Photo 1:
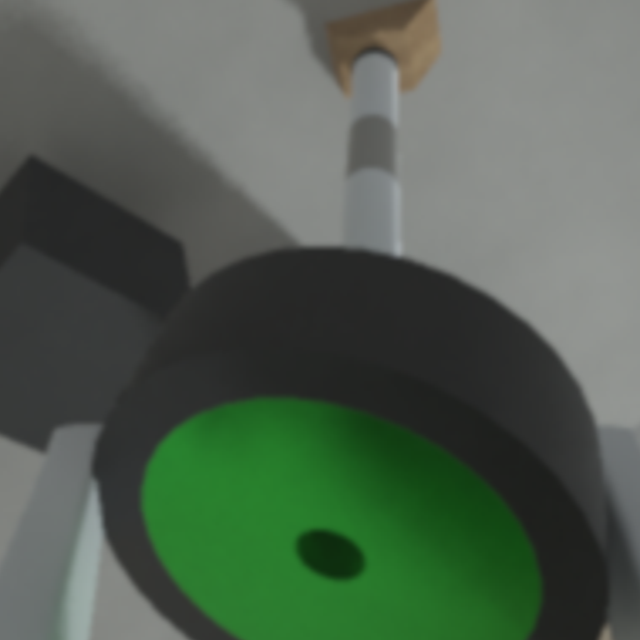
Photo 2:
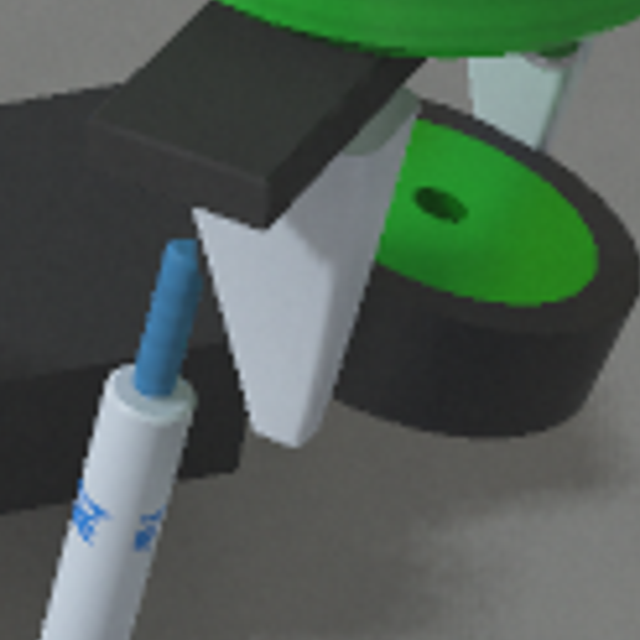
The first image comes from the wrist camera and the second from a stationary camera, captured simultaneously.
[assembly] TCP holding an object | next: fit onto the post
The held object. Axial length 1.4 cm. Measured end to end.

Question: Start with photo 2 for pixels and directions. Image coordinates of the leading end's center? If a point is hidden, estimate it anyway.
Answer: [391, 313]
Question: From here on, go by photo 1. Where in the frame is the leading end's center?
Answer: [362, 429]
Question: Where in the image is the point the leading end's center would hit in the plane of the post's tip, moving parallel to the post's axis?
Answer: [363, 396]
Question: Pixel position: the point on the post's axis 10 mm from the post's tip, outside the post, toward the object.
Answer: [359, 628]
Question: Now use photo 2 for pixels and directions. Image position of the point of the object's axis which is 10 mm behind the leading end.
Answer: [427, 234]
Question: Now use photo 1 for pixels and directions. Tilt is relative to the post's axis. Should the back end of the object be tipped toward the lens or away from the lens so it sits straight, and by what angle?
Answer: Away from the lens, 4°
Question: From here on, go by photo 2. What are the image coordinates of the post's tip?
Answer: [189, 248]
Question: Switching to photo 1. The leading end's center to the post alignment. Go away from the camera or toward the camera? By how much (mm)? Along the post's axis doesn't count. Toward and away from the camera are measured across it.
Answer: away, 22.9 mm
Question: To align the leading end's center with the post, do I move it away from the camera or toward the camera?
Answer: away
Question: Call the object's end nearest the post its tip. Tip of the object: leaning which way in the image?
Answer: Right
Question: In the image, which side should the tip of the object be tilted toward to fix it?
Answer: Left
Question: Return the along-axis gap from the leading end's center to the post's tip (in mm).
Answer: 4.0 mm
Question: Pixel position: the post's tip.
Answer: [361, 537]
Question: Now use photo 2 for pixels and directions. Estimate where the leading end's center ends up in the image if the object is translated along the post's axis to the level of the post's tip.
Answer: [382, 342]
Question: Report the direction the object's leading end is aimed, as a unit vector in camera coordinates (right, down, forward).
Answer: [-0.27, 0.78, 0.57]
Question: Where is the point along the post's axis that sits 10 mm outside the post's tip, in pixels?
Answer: [209, 174]
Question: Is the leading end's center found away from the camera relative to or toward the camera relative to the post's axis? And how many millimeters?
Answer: toward, 6.6 mm
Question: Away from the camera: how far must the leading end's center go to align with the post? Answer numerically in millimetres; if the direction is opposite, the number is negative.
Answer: +6.6
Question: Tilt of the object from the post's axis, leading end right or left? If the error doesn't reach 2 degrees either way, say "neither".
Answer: left
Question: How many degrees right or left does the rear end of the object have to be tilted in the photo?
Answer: 6° left.
